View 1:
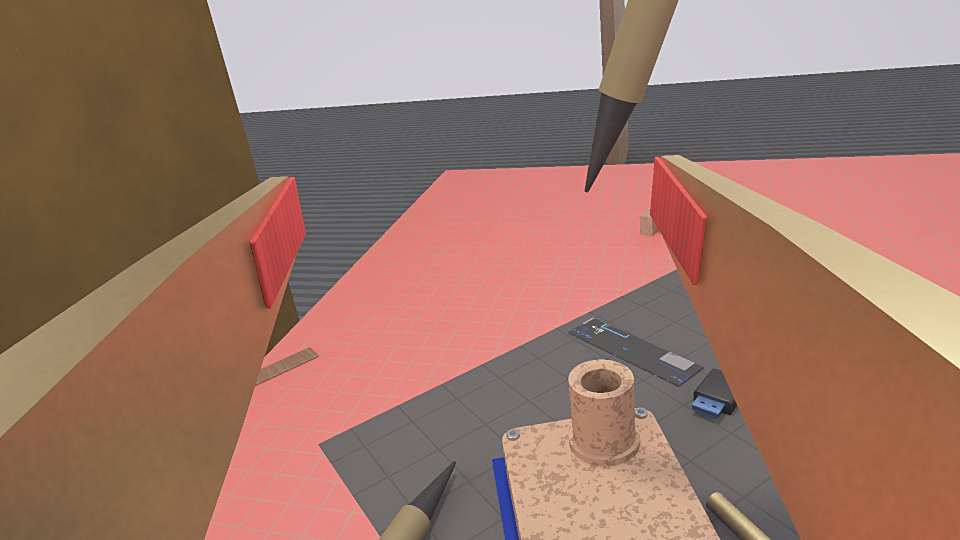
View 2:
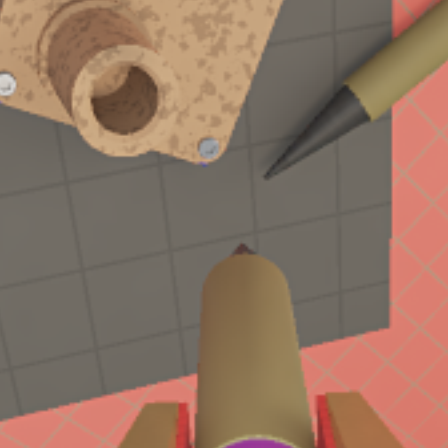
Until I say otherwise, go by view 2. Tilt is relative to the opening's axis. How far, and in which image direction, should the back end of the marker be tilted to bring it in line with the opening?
17° to the right
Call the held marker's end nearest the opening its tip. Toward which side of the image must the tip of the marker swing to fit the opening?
Left
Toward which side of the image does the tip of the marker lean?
Right
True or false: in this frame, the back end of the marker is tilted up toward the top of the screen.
True
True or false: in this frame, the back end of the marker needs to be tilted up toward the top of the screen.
False
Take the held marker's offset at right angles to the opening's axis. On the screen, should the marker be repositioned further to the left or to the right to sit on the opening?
It should be repositioned further to the left.
